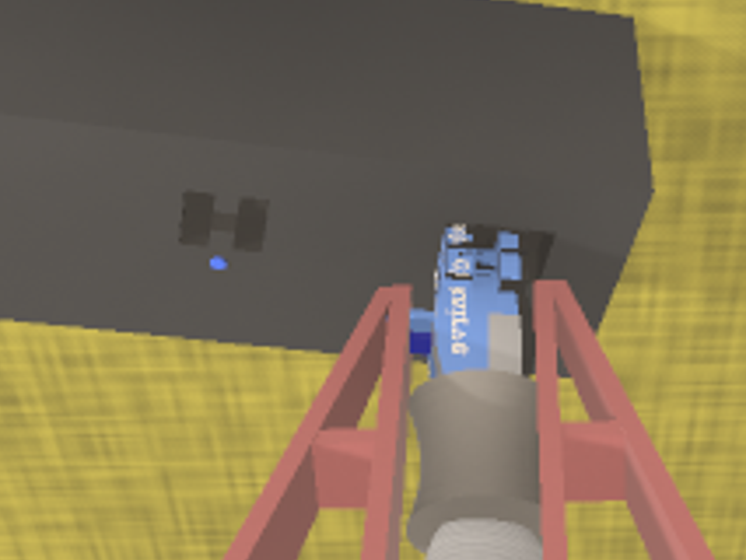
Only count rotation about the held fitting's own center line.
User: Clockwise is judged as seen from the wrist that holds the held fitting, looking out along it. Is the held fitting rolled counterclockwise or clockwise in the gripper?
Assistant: Clockwise

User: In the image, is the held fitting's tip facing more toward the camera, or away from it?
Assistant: Away

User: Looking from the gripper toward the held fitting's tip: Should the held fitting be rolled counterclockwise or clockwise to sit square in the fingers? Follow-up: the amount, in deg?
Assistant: Counterclockwise, 12.3°

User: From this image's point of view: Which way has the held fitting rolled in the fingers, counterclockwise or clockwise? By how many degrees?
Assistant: Clockwise, 12.3°
